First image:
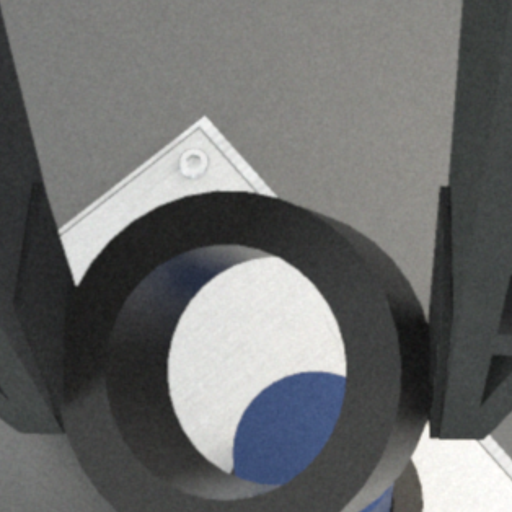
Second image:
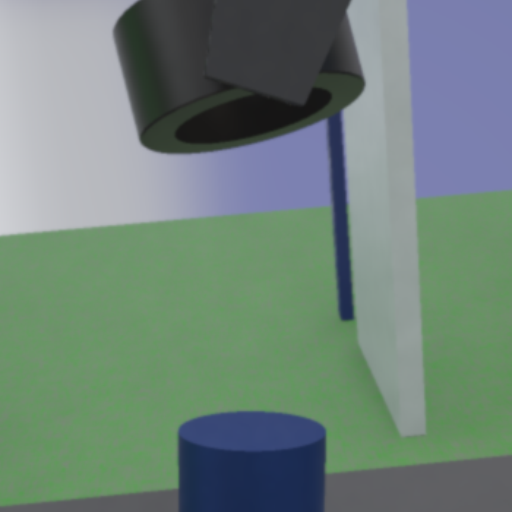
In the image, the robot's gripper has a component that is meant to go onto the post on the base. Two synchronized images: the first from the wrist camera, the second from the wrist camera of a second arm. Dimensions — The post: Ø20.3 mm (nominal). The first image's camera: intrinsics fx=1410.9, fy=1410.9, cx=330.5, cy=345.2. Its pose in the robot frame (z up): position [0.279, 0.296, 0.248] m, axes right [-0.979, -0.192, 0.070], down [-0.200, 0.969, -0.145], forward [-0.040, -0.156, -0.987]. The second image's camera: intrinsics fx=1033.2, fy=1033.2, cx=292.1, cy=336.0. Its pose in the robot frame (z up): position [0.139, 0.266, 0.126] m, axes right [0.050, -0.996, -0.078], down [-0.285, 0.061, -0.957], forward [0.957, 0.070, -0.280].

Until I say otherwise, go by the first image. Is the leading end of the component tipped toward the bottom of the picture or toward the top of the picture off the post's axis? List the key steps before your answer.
Leading end at (274, 371)
10 mm back along its center line: (240, 372)
If it were straight, that would be at (268, 344)
The difference has a component of 25.8 px toward the bottom of the picture
At about 11.12 px/mm, that's 25.8 / 11.12 = 2.3 mm
Its tail end leans asin(2.3 / 10) = 13° that way, so its leading end points toward the top of the picture
Answer: up
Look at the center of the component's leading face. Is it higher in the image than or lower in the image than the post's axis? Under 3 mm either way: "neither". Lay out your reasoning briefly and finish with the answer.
Leading end at (274, 371), post at (314, 451)
Gap along the axis ≈ 42.0 mm
Pushed straight on, it lands at (295, 450)
Its miss has a component of 0.4 px toward the top of the picture
Scale that way ≈ 8.03 px/mm
Offset = 0.4 / 8.03 = 0.0 mm
Answer: neither
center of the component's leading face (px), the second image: (253, 117)
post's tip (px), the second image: (252, 429)
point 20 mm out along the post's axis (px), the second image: (253, 284)
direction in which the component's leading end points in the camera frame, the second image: [0.25, 0.97, -0.04]
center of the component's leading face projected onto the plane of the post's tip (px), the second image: (251, 424)
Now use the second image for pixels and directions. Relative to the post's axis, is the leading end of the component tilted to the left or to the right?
right
